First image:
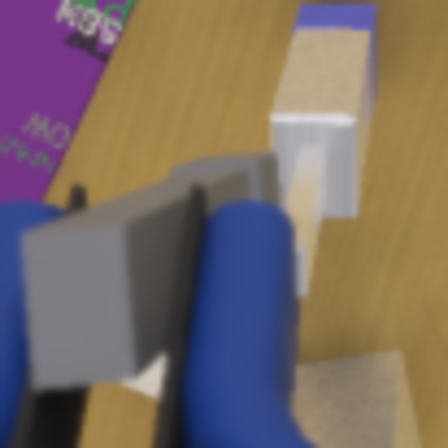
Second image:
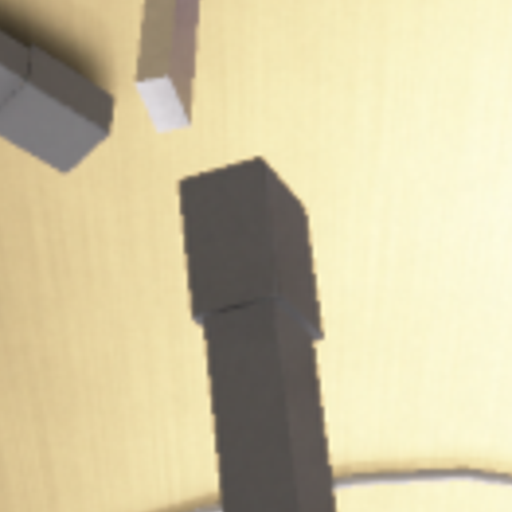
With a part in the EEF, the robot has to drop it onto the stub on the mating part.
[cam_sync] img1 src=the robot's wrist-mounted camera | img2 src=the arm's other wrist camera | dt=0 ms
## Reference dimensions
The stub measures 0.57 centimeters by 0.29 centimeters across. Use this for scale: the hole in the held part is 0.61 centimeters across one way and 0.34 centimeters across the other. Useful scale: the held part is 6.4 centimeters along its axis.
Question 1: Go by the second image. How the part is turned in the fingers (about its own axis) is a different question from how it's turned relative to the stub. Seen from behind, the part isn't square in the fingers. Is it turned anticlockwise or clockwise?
anticlockwise
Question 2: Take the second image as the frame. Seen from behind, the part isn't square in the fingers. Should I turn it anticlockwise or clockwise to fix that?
clockwise
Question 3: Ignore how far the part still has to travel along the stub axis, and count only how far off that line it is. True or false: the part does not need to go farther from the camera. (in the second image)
True
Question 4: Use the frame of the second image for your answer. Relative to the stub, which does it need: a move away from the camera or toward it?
toward
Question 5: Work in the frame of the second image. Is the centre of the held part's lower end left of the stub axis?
no
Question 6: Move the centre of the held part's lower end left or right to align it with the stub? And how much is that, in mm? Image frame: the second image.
7.3 mm left
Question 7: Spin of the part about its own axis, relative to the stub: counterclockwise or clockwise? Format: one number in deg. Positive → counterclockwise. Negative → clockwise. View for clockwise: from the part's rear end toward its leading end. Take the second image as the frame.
+6.5
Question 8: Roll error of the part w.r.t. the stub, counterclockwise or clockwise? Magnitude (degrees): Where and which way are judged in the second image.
6.5° counterclockwise
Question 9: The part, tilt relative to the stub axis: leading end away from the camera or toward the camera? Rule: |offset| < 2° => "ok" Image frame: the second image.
toward
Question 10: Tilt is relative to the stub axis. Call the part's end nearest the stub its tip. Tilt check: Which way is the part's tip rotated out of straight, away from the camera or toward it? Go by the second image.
The tip is rotated 16.5° toward the camera.
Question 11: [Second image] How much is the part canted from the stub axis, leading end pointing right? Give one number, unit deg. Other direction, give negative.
-8.5
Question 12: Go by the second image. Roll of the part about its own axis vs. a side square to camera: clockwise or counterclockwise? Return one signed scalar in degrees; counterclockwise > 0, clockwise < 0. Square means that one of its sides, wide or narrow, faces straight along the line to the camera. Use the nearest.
+20.1
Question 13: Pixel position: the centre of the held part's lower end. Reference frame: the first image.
(241, 208)
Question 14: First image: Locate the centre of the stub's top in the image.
(292, 271)
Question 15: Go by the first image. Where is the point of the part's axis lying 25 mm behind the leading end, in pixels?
(194, 236)
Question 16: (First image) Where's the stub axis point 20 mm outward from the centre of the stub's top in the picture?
(271, 369)
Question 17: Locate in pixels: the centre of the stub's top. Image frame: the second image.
(163, 105)
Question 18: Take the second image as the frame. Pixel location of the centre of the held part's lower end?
(243, 193)
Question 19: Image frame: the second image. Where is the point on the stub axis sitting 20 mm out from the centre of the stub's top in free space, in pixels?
(147, 272)
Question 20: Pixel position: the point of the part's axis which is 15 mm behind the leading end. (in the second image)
(261, 347)
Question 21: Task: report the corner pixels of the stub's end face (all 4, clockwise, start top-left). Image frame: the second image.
(134, 82), (168, 76), (190, 126), (158, 132)
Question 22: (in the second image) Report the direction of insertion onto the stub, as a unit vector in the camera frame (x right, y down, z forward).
[-0.09, -0.77, 0.64]
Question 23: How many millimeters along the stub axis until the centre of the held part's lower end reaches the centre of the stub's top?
3.5 mm
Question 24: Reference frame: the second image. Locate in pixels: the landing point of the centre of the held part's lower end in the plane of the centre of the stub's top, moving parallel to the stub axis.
(244, 166)
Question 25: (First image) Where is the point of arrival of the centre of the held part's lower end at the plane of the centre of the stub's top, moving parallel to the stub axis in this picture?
(245, 193)
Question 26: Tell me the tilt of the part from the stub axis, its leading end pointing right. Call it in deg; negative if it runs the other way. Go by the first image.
+6.3
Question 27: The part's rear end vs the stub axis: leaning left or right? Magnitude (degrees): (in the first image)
6.3° left
